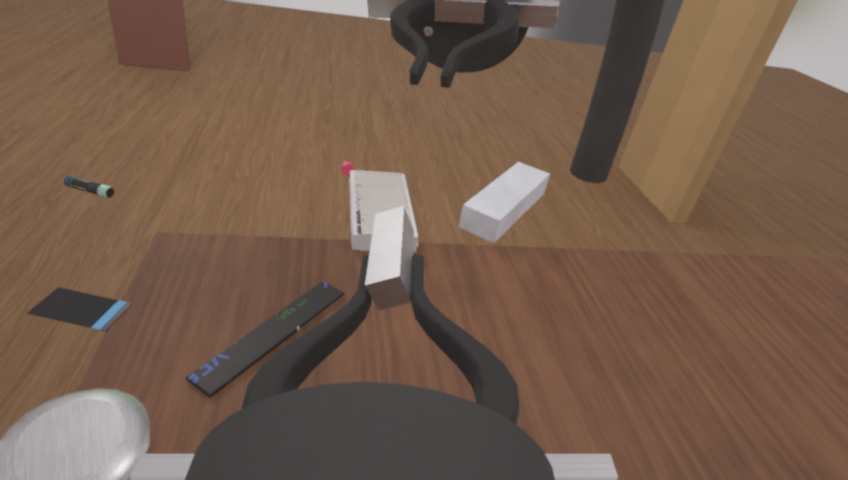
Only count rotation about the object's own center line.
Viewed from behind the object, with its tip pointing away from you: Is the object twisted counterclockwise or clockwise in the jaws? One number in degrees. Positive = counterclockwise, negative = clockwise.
+19
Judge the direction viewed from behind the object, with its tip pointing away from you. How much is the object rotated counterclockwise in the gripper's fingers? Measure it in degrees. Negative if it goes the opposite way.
+19
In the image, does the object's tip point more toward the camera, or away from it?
Away
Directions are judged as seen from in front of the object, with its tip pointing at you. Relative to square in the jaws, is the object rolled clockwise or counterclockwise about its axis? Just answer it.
Clockwise
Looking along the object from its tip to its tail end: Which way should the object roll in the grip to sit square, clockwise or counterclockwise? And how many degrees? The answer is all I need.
Counterclockwise, 19°
